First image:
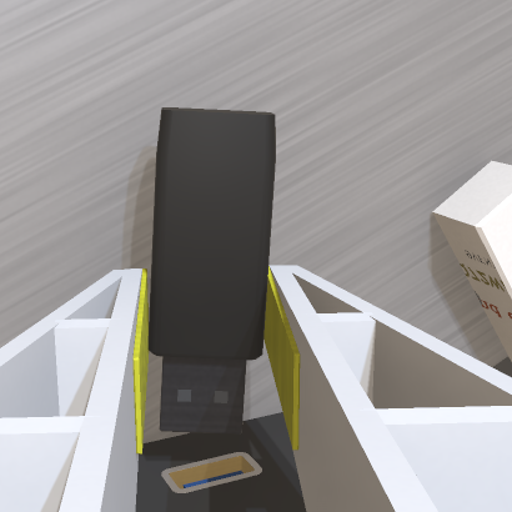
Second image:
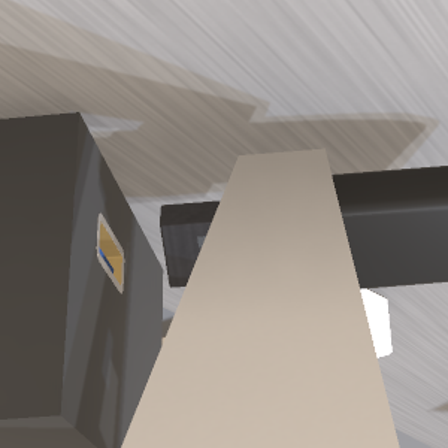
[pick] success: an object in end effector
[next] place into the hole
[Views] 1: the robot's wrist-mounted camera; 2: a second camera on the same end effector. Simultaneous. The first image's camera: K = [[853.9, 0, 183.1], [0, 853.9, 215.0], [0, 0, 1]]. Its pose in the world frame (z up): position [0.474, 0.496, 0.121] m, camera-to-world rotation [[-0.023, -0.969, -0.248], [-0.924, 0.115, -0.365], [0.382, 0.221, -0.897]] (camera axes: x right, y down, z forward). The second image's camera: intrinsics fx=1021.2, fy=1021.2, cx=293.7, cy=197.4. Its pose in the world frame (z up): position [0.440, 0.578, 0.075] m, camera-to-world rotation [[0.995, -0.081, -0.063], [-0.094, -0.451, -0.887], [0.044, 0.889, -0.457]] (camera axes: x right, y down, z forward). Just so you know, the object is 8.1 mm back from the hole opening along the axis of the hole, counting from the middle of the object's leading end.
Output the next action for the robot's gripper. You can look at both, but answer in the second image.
Swing the object's tail end 6 degrees nearer to the camera, pivoting on its leading end. Twist it 22 degrees anticlockwise, as seen from its tail end. Move the object 2.0 mm further from the camera. Then push it straight in.
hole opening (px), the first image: (211, 472)
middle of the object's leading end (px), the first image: (200, 427)
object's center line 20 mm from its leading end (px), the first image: (207, 295)
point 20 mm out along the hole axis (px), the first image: (209, 348)
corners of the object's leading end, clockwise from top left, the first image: (159, 419), (239, 422), (242, 435), (159, 431)
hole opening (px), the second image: (111, 254)
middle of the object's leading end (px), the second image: (164, 247)
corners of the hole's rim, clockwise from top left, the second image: (100, 219), (122, 256), (121, 287), (98, 252)
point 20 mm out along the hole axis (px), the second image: (251, 243)
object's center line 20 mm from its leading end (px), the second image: (308, 235)
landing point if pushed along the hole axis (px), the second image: (107, 251)
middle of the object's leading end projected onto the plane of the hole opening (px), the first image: (201, 476)
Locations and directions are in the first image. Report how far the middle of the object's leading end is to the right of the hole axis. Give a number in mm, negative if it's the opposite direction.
-1.6
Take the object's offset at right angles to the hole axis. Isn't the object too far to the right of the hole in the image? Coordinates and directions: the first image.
No
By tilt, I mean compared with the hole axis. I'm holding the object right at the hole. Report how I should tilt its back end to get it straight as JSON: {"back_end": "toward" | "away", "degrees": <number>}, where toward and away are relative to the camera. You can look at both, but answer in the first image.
{"back_end": "toward", "degrees": 5}
